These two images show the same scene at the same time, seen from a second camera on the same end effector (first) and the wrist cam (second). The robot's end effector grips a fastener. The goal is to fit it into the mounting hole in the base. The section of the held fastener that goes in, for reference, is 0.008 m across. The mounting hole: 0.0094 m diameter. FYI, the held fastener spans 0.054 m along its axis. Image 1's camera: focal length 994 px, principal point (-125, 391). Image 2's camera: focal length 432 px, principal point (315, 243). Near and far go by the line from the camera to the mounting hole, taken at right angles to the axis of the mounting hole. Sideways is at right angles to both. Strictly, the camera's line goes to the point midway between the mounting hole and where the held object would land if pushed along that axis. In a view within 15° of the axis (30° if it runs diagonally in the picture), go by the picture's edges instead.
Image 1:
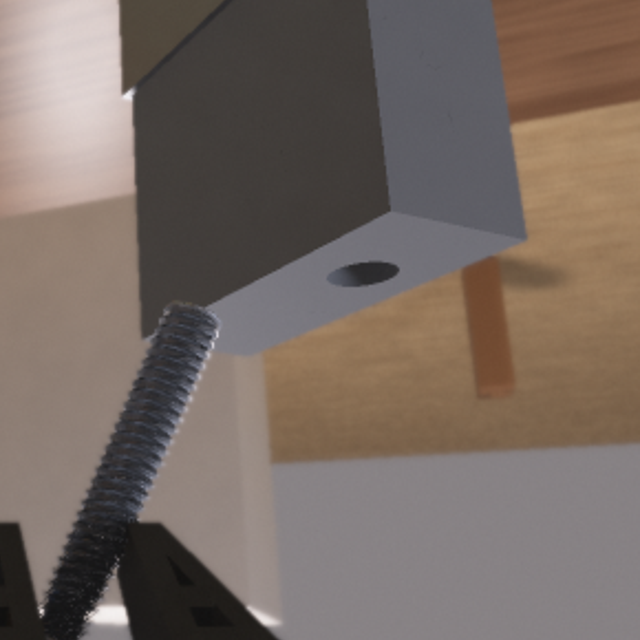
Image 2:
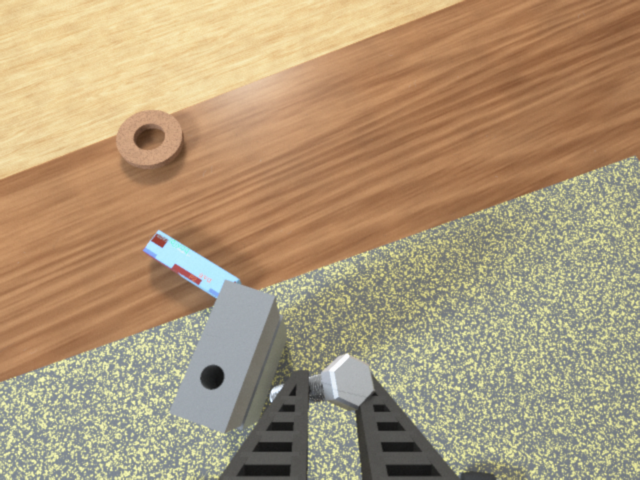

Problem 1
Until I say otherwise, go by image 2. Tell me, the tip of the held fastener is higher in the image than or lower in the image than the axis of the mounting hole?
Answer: Lower

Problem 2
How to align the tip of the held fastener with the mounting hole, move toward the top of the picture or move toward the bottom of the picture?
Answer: Up

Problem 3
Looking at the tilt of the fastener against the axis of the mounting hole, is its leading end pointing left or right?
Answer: Left

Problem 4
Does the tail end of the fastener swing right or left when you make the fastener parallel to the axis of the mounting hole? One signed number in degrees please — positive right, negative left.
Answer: -24

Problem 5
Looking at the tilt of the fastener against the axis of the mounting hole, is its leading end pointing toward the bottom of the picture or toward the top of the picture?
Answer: Down

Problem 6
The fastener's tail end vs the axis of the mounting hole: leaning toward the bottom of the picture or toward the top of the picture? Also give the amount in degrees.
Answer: Up, 4 deg
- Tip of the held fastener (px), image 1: (194, 314)
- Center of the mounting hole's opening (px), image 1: (362, 274)
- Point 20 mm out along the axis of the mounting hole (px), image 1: (376, 409)
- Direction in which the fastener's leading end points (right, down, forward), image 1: [0.43, -0.88, 0.18]
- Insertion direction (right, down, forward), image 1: [0.04, -0.96, 0.27]
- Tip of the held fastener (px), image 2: (279, 396)
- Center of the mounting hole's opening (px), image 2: (212, 377)
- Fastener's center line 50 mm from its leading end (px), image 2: (347, 382)
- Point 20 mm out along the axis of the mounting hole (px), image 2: (201, 374)
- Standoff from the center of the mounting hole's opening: 10 mm
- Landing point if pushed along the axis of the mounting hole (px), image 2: (280, 396)
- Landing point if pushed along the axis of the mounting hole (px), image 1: (191, 248)
